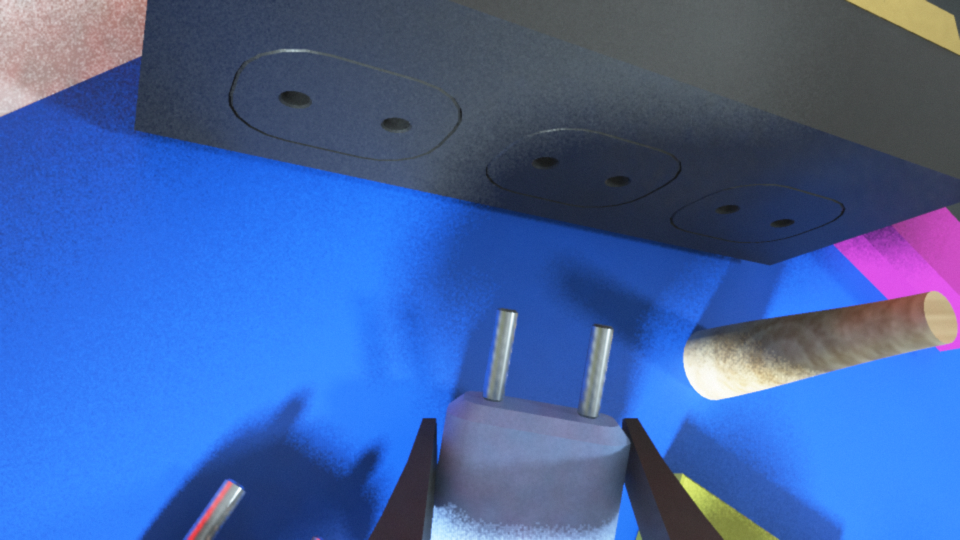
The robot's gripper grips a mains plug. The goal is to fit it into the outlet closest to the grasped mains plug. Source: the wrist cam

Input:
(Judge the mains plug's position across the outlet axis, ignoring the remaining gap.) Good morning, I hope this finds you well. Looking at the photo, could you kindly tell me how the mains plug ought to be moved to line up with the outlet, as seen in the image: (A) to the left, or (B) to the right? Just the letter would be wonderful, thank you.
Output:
B

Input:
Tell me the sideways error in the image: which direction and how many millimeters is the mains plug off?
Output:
Left, 6.6 mm

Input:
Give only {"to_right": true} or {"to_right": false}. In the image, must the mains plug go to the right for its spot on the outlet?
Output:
{"to_right": true}

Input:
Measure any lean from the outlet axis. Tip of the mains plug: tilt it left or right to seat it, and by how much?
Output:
Left by 11°

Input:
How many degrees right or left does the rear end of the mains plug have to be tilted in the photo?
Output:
11° right.

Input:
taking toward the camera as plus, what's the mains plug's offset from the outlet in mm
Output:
+4.1 mm

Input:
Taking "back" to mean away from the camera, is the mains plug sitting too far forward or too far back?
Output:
too far forward

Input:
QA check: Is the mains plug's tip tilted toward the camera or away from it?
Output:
The tip is tilted 17° toward the camera.

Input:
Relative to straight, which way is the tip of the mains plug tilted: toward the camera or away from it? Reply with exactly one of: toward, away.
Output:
toward

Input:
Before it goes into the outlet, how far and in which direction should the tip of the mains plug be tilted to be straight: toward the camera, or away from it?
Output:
17° away from the camera
